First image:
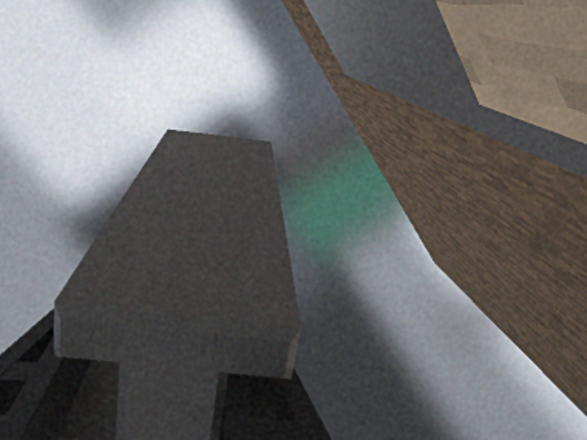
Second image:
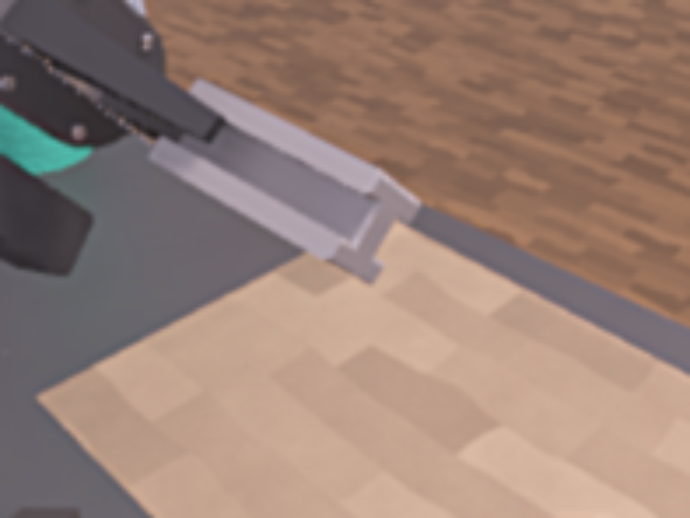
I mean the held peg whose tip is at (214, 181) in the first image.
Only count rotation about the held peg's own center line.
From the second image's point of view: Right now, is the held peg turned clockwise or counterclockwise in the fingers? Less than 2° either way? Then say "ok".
Counterclockwise
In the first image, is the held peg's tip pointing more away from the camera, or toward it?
Away
